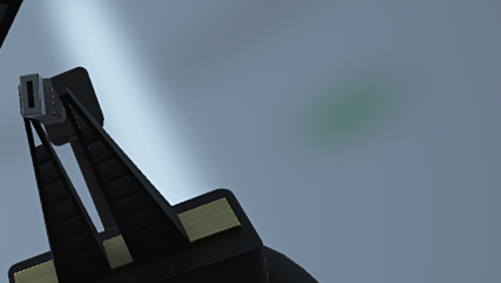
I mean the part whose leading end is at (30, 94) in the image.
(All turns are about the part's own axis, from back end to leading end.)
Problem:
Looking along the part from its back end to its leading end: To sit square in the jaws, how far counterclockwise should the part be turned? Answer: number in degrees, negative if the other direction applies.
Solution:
-17
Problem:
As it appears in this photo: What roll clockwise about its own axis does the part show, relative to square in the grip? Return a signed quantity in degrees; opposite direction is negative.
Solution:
17
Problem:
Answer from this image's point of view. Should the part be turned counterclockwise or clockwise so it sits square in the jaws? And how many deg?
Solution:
17° counterclockwise
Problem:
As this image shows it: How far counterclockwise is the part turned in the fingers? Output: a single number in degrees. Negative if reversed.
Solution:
-17
